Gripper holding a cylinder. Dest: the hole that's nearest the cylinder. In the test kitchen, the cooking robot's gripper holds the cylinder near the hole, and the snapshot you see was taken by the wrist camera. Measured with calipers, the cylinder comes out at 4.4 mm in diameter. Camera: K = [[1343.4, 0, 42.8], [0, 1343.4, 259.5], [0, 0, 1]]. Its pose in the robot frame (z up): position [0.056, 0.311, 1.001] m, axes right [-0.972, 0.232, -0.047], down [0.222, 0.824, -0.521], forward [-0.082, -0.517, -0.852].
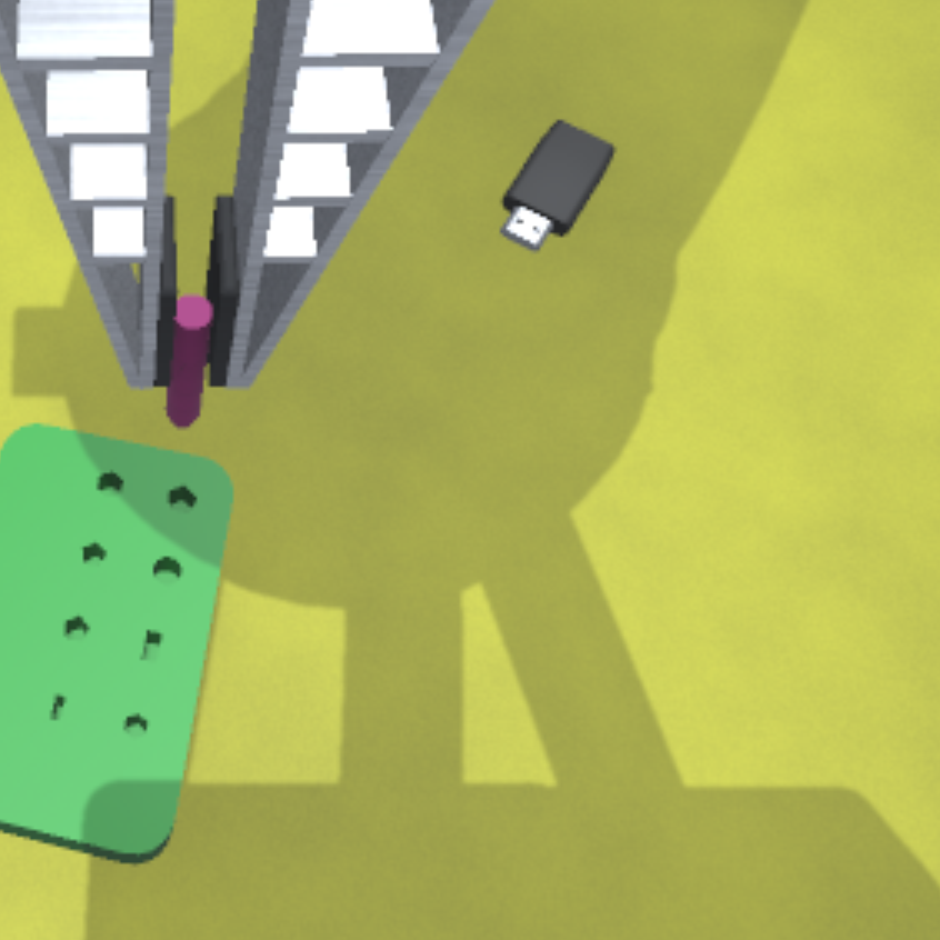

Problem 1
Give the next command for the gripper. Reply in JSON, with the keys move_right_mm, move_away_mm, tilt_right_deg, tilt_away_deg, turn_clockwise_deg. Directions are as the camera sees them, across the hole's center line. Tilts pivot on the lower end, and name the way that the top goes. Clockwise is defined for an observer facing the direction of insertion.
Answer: {"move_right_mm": 0.0, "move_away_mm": 0.0, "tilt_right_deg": 0, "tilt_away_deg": 0, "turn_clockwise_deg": 0}
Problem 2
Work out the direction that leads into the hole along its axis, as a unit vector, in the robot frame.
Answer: [0.00, 0.00, -1.00]
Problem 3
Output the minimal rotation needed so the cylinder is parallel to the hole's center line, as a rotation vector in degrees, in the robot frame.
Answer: [0, 0, 0]
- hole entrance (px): (167,570)
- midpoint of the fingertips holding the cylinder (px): (187,342)
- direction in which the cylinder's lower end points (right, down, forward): [0.05, 0.52, 0.85]
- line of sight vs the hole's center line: 19 degrees
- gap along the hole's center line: 61.2 mm
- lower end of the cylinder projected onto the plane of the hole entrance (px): (167,570)
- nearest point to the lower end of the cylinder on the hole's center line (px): (182,418)
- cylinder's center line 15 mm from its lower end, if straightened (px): (187,365)
